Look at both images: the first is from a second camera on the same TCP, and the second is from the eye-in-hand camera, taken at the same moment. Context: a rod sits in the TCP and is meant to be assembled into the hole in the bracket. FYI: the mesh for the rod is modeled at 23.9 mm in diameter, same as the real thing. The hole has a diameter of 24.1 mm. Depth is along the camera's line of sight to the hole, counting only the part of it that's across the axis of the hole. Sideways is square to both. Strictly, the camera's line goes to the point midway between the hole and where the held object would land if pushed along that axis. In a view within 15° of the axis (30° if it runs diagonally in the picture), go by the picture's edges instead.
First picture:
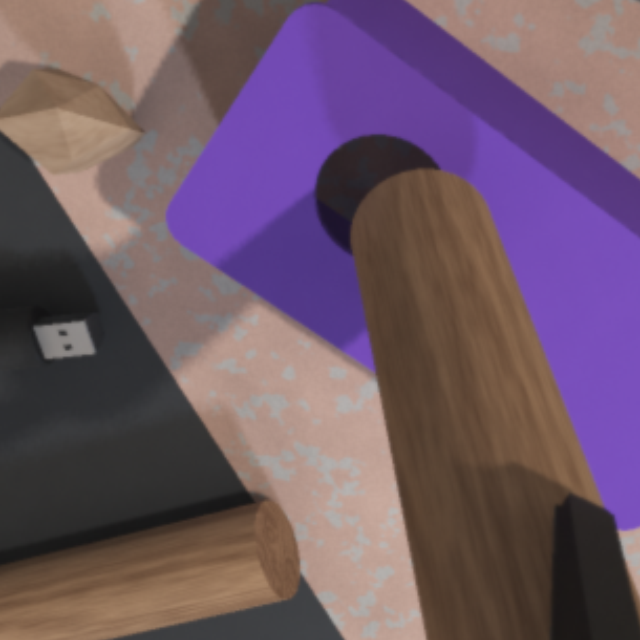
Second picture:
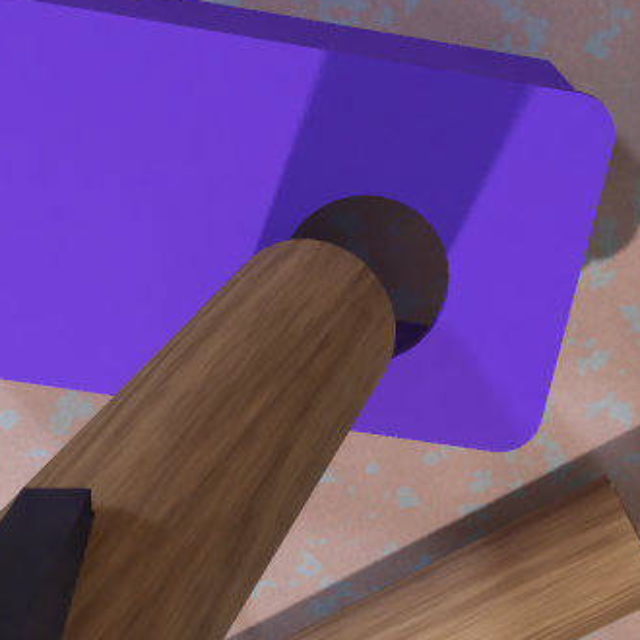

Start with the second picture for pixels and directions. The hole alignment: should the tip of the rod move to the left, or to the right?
right
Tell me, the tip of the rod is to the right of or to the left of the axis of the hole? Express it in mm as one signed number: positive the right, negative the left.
-8
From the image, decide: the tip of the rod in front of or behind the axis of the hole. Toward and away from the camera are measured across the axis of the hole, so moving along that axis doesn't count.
behind
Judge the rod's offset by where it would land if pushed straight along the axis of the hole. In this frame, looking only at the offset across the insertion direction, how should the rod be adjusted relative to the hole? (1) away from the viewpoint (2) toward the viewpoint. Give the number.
2
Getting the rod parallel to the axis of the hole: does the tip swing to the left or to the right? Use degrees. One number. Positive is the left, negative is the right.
15.8
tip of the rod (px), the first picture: (422, 234)
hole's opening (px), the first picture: (382, 201)
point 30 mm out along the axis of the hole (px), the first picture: (354, 272)
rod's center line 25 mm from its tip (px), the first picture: (445, 314)
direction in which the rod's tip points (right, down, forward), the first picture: [-0.19, -0.59, 0.78]
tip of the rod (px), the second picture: (308, 327)
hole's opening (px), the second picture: (364, 281)
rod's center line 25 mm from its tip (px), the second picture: (256, 394)
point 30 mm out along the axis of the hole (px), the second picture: (375, 354)
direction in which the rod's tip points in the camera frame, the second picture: [0.27, -0.50, 0.82]
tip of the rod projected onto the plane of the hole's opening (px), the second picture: (307, 300)
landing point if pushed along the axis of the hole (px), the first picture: (429, 209)
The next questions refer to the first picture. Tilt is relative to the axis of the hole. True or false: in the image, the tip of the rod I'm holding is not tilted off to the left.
False
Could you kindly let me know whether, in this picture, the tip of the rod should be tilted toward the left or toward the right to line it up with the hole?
The tip should be tilted toward the right.
